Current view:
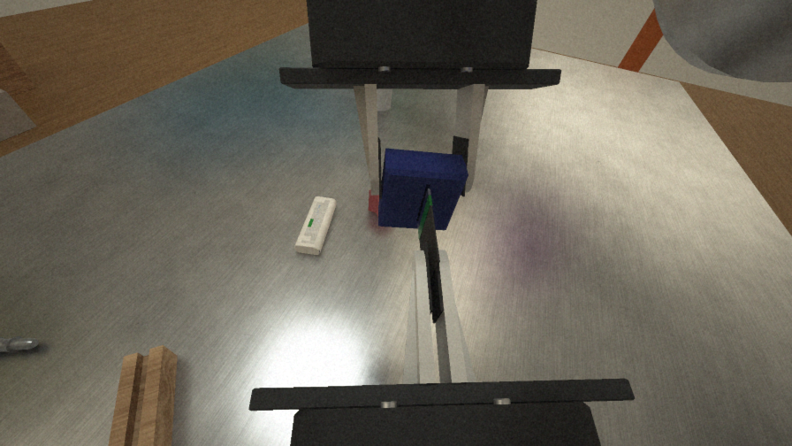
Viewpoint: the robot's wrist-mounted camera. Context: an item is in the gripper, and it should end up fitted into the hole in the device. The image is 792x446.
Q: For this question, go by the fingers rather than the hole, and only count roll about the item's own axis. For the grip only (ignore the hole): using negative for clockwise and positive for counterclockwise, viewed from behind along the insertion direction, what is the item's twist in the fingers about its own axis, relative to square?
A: -7°

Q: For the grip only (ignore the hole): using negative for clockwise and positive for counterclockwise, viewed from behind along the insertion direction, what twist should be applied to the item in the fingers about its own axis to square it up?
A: 7°

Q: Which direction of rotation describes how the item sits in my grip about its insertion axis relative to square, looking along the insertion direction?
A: Clockwise
